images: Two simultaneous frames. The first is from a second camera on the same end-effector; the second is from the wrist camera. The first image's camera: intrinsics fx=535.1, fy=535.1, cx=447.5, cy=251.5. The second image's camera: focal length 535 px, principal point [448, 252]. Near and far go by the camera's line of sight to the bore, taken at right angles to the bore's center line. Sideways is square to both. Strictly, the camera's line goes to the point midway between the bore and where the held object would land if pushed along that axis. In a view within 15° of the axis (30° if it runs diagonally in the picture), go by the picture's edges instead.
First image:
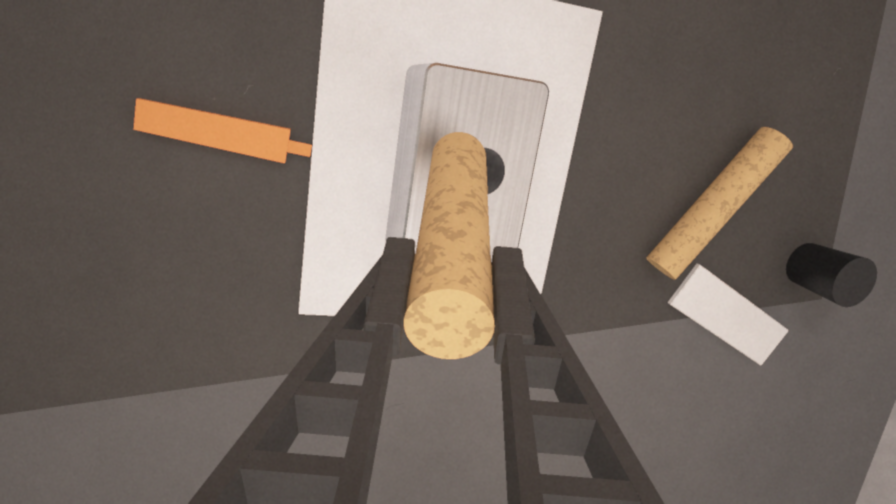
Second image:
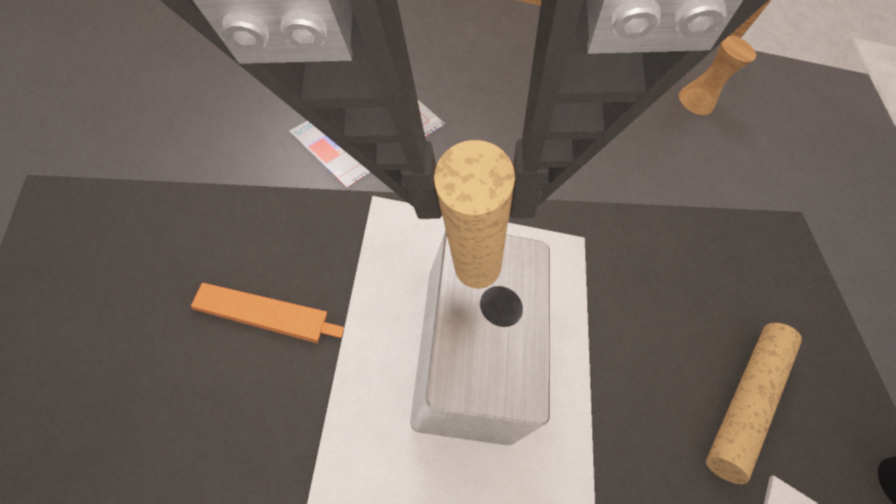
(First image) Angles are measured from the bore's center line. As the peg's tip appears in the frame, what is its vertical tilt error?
Tip tilted up
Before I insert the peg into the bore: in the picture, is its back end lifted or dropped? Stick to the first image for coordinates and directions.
Dropped
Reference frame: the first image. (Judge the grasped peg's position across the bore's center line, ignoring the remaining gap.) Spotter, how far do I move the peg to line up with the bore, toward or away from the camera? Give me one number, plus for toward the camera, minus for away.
-18 mm
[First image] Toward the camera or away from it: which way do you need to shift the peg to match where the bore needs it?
Away
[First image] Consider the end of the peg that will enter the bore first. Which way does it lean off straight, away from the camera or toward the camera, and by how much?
Away from the camera, 6°
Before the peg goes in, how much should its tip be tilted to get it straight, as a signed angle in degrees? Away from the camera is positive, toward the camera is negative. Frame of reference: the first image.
-6°
